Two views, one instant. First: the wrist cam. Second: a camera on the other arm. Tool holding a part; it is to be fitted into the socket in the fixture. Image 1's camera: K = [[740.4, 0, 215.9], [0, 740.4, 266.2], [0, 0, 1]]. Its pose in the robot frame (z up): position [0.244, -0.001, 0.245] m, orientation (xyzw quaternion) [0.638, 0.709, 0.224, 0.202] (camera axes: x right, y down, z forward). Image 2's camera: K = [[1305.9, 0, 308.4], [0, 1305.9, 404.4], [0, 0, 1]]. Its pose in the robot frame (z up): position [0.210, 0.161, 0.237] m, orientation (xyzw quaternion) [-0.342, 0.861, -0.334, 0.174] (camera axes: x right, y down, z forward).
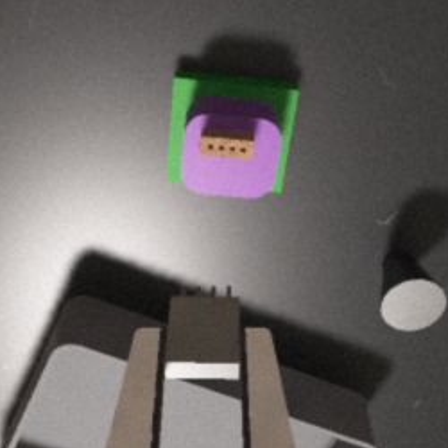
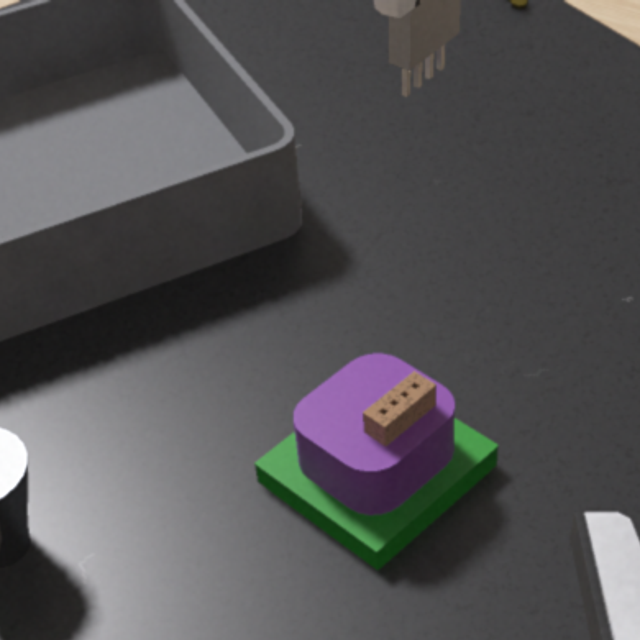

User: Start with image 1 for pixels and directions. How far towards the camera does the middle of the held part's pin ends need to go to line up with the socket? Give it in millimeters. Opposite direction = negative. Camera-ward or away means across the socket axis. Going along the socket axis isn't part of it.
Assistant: -3.0

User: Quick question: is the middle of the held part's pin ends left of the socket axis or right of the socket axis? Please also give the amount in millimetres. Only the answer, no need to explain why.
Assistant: 5.9 mm left

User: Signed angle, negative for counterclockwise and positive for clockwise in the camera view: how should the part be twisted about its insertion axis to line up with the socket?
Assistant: 6°

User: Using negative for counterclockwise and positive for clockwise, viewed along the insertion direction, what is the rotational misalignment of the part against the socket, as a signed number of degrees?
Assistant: -6°

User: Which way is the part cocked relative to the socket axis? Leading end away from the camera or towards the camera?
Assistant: away

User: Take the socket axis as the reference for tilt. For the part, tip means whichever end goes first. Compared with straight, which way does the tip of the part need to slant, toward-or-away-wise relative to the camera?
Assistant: Toward the camera
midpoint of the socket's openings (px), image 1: x=227, y=148
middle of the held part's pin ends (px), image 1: x=205, y=287
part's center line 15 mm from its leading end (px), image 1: x=204, y=327
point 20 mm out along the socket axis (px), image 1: x=227, y=178
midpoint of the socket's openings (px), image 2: x=399, y=398
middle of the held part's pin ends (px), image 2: x=423, y=81
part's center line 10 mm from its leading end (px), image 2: x=424, y=31
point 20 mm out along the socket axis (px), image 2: x=397, y=332
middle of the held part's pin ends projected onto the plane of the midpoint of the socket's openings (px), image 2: x=426, y=388
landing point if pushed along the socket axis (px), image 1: x=208, y=139
